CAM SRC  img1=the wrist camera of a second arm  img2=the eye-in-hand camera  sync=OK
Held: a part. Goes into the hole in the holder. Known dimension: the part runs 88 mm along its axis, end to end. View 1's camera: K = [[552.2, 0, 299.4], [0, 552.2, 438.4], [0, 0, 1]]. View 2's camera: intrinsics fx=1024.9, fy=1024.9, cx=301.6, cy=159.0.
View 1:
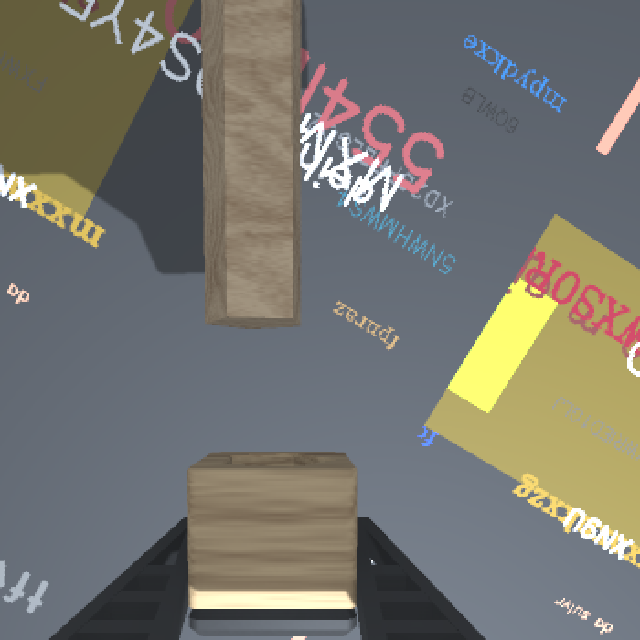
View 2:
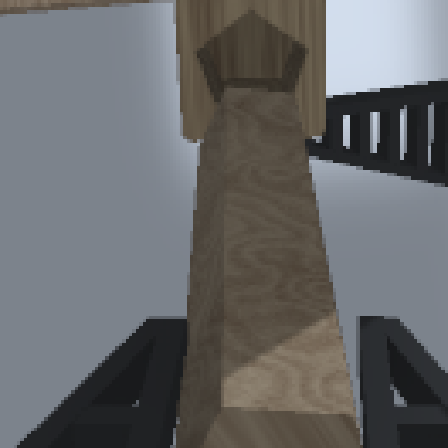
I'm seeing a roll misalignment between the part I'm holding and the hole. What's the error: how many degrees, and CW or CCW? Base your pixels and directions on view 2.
28° CCW
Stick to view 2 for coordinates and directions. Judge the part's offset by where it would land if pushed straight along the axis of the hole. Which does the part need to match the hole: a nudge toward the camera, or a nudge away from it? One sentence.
It needs a nudge toward the camera.
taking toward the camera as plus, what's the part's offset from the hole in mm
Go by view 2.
-4 mm
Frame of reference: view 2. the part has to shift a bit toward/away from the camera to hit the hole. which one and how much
toward, 4 mm
